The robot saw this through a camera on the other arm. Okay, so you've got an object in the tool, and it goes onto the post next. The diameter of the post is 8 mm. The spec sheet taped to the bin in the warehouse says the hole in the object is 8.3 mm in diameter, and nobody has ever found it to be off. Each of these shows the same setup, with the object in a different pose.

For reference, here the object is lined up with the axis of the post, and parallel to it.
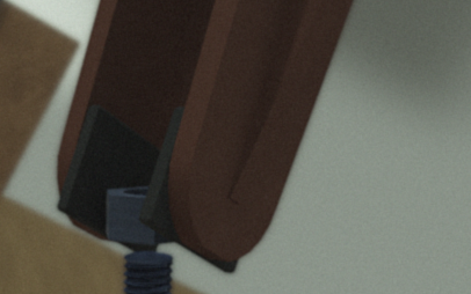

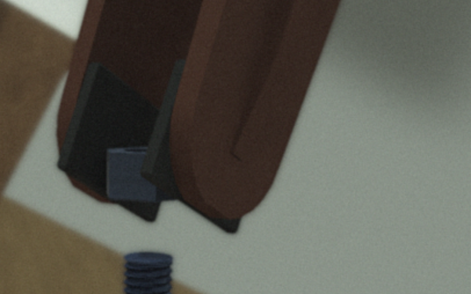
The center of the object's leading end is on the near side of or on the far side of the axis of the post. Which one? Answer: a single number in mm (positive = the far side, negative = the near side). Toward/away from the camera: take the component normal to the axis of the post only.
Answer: 0.0

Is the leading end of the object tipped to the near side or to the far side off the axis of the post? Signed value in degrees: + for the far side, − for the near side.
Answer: 0

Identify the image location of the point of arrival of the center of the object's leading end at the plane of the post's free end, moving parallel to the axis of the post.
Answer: (148, 255)

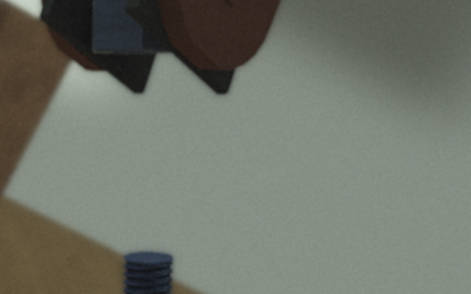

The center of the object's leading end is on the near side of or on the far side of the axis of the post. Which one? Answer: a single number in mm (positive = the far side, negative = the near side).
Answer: +0.6

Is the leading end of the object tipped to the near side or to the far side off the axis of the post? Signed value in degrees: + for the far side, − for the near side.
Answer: 0

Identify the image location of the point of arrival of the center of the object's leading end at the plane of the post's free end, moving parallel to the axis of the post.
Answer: (132, 254)

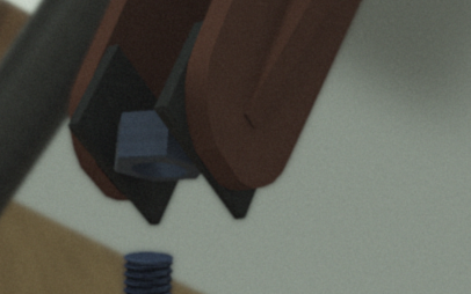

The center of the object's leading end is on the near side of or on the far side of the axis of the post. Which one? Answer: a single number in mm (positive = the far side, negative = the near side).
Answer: -0.9

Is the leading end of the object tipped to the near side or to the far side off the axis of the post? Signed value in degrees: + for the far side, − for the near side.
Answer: -20

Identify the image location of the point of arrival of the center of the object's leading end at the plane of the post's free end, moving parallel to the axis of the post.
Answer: (156, 256)

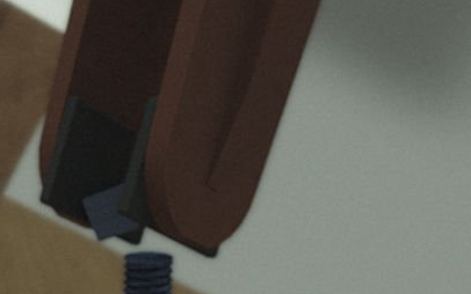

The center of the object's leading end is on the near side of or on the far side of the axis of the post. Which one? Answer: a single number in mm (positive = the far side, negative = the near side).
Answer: +0.3

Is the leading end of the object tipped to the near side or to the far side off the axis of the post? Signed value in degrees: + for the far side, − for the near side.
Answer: -6

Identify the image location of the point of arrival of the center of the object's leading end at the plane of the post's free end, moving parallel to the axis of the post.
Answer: (136, 255)

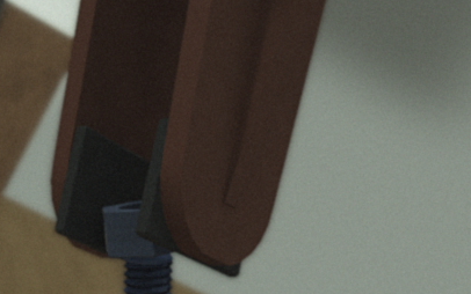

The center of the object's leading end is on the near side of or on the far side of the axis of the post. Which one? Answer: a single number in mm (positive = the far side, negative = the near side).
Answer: -0.1

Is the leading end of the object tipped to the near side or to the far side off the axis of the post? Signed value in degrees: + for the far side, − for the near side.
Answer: -1

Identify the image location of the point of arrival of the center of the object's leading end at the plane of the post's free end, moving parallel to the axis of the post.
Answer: (149, 255)
